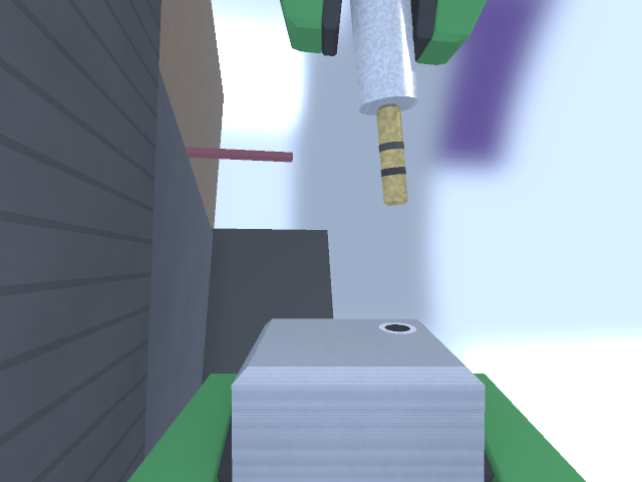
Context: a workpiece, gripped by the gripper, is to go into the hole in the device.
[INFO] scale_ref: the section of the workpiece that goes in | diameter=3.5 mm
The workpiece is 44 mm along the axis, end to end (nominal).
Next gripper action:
Swing the workpiece's rear end 4.8° right and 2.6° away from the camera, pivoting on its tip. Move the workpiece 3.6 mm away from the camera. Then slide it straight in.
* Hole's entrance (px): (397, 328)
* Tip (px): (396, 205)
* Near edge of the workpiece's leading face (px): (396, 205)
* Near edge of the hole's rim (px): (397, 331)
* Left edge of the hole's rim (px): (384, 327)
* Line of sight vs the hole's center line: 73.6°
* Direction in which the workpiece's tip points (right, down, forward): [0.09, 0.99, 0.05]
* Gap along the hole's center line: 18.9 mm
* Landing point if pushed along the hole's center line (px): (395, 335)
